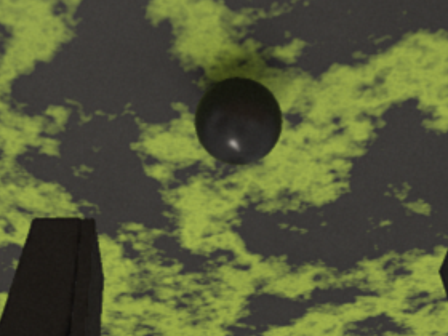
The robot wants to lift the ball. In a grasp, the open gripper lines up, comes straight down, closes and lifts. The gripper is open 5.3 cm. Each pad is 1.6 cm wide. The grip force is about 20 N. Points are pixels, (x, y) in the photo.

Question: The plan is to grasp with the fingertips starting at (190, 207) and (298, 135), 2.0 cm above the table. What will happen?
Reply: A finger catches its edge, and pushes it aside.
